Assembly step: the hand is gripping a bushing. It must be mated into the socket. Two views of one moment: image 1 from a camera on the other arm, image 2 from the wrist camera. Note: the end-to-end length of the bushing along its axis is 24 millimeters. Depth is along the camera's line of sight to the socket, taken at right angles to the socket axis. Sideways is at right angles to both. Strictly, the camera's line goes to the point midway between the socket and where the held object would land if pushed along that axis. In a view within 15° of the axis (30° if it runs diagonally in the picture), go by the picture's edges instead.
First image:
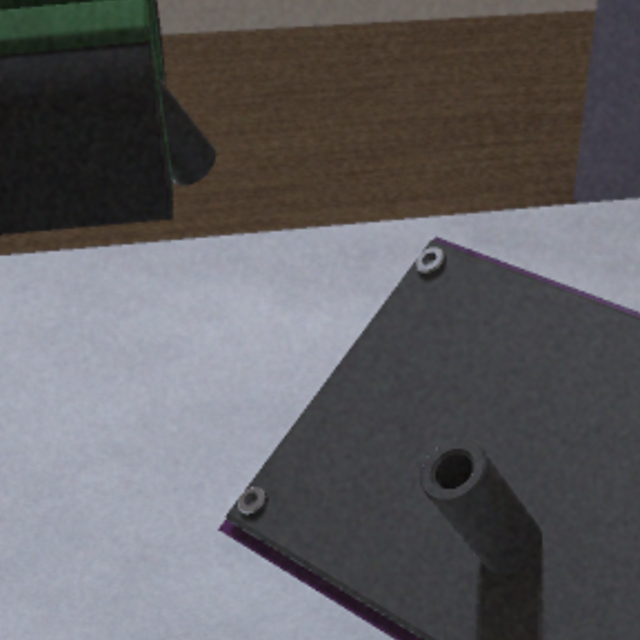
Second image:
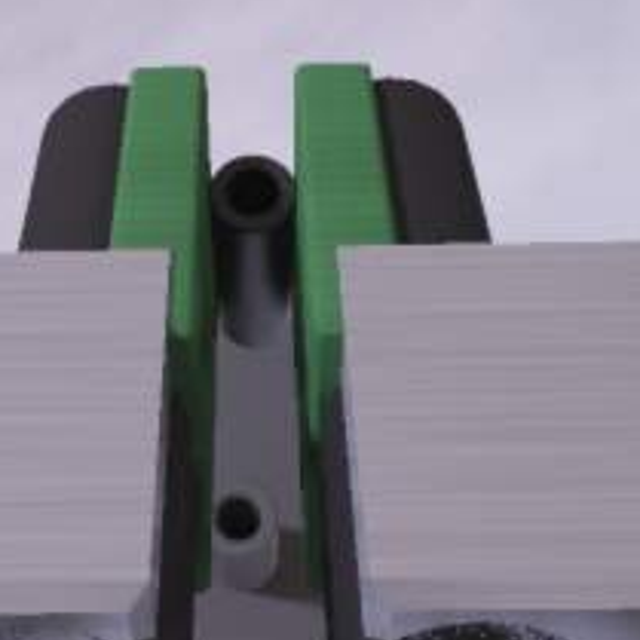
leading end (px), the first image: x=193, y=164
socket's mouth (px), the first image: x=452, y=469
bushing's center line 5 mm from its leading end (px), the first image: x=172, y=138
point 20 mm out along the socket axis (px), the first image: x=403, y=407
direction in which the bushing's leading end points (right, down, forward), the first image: [0.48, 0.40, 0.78]
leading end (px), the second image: x=254, y=314
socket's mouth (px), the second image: x=239, y=517
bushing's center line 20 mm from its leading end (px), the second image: x=253, y=214
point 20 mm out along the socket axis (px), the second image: x=236, y=483
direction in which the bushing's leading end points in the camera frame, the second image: [0.04, 0.39, 0.92]
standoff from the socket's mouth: 83 mm
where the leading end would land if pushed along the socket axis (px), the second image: x=257, y=524
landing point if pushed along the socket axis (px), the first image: x=448, y=484
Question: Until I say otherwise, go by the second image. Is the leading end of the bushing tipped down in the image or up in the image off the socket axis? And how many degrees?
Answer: 0 deg
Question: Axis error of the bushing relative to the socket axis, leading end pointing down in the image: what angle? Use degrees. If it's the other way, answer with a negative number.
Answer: 0
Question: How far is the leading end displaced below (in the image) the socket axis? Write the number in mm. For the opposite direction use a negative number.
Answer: 1
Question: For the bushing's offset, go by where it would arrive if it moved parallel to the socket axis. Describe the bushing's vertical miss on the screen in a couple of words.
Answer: Too far down
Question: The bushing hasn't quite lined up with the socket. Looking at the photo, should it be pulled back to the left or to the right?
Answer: It should be pulled back to the left.
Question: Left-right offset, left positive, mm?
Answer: -3 mm
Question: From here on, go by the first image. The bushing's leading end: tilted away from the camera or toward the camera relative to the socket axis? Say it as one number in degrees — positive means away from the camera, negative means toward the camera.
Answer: 0
